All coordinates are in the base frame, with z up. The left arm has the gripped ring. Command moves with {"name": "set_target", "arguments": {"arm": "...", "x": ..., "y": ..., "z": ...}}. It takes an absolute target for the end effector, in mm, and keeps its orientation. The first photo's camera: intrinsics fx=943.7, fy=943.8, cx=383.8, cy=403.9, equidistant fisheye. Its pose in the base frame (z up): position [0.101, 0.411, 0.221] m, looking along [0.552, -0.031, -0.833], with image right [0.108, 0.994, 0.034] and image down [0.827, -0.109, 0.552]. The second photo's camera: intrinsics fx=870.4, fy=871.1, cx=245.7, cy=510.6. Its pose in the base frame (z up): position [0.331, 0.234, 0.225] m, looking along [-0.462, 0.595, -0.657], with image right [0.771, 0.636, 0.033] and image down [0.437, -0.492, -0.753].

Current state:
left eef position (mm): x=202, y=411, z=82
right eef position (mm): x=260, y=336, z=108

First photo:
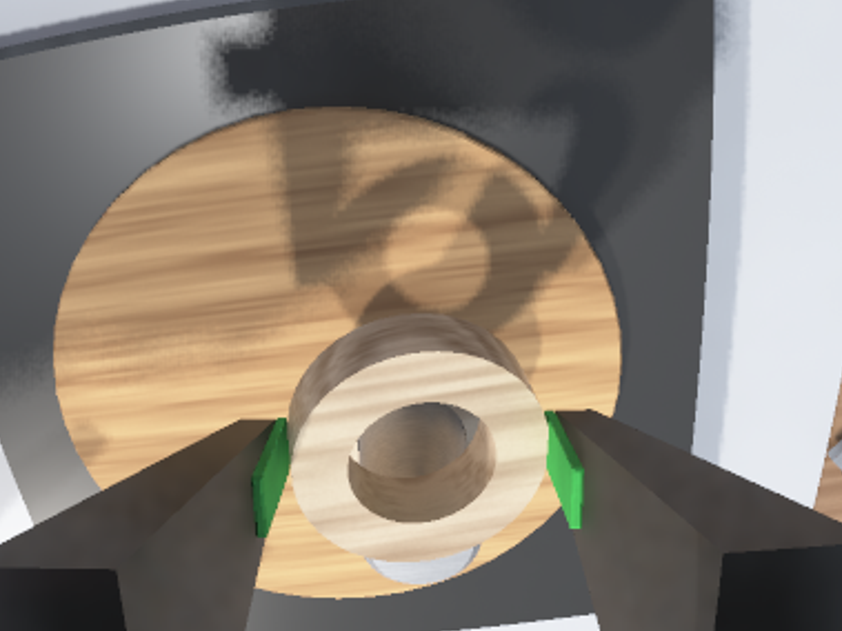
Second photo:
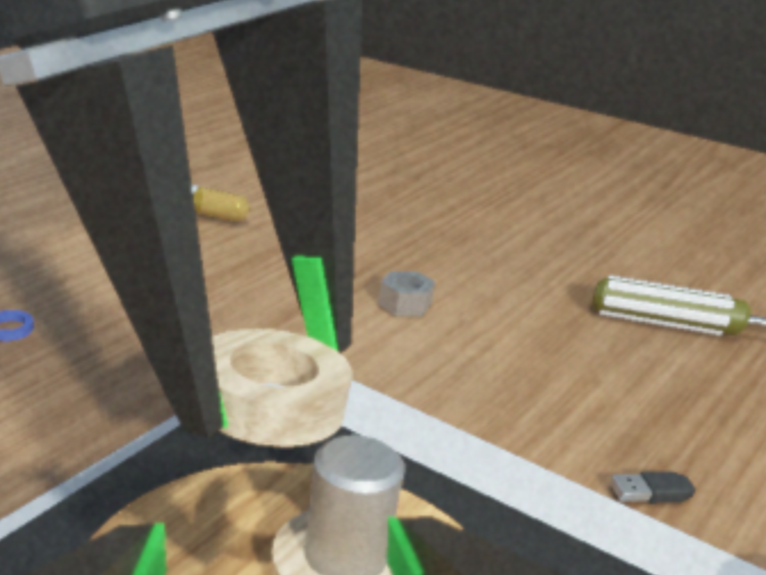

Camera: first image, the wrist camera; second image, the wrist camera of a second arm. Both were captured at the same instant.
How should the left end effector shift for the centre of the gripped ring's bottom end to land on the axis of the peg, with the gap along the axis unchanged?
{"name": "set_target", "arguments": {"arm": "left", "x": 236, "y": 410, "z": 82}}
